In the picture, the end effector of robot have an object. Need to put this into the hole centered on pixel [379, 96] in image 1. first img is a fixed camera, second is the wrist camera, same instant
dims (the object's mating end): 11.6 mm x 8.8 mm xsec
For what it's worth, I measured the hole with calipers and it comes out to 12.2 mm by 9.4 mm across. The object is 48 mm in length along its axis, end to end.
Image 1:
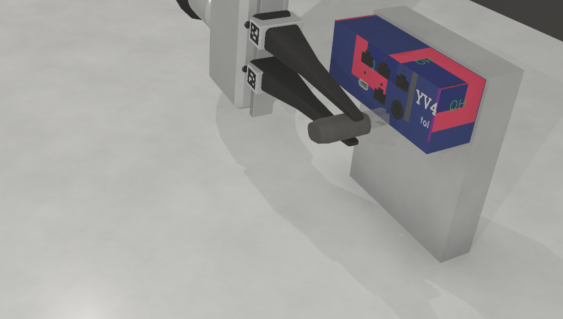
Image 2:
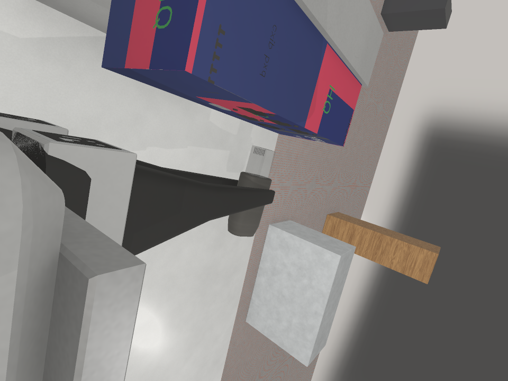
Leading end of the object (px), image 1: [383, 117]
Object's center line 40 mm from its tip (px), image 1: [326, 130]
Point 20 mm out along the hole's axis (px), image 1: [353, 102]
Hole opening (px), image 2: [247, 117]
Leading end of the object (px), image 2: [264, 148]
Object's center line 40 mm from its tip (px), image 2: [244, 218]
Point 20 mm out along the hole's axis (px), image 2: [237, 159]
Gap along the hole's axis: 1.15 cm
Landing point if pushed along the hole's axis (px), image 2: [269, 126]
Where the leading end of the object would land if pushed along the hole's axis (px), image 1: [399, 113]

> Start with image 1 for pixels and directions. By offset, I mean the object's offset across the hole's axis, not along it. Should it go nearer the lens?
No

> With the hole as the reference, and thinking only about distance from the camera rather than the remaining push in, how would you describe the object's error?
Closer to the camera than the target

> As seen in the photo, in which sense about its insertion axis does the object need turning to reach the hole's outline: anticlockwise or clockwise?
clockwise

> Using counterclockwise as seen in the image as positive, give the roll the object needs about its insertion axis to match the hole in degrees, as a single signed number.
-14.7

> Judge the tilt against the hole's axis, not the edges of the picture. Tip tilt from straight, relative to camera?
1.5° toward the camera.

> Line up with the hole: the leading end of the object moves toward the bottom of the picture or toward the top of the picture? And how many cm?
Up, 1.28 cm
